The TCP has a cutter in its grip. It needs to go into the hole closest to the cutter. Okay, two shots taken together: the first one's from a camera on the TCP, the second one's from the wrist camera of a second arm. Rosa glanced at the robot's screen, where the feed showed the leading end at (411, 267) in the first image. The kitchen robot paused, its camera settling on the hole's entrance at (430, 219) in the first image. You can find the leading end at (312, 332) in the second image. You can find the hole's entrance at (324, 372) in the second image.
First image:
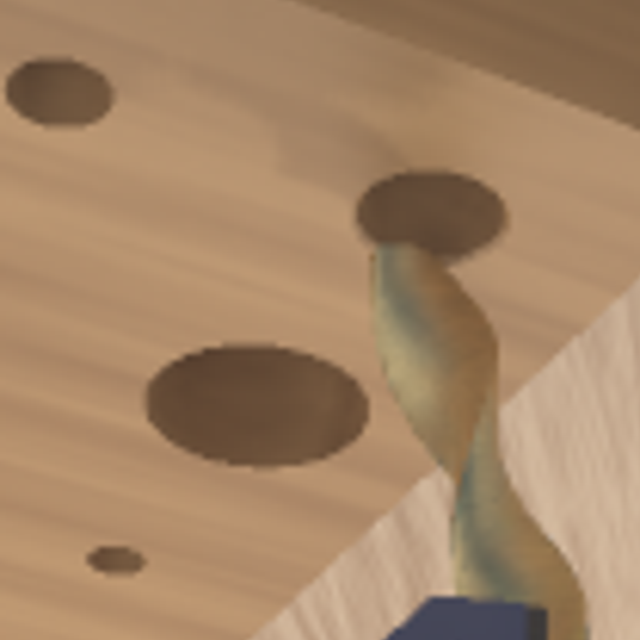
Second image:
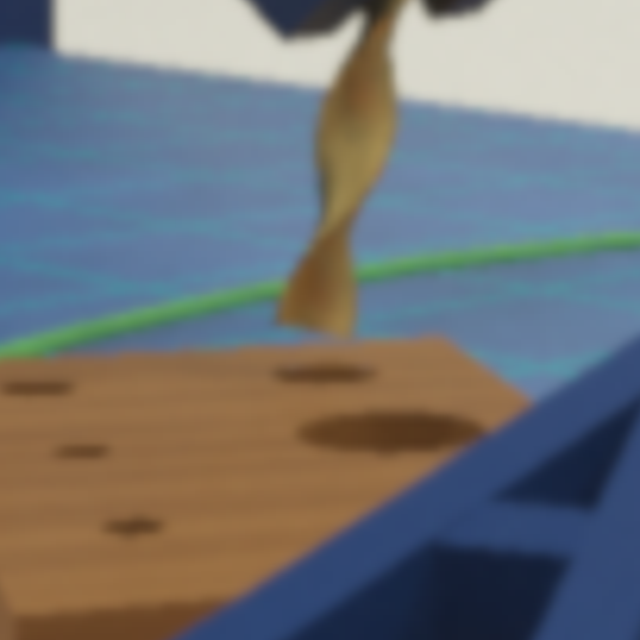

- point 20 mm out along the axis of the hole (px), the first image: (424, 558)
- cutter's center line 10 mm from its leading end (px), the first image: (464, 429)
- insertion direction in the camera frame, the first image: [0.04, -0.87, 0.48]
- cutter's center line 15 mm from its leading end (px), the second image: (354, 137)
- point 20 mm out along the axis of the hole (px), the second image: (321, 109)
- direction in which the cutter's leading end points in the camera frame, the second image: [-0.20, 0.98, -0.03]
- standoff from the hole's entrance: 3 mm
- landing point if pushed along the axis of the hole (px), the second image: (313, 374)
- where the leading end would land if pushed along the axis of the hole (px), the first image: (412, 217)
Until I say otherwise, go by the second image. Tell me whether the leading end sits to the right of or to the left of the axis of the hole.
left
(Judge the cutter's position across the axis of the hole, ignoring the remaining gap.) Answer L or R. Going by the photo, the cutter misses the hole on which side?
L
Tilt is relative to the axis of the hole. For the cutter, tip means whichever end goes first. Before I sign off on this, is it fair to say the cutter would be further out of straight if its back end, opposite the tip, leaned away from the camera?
Yes
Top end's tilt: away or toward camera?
away
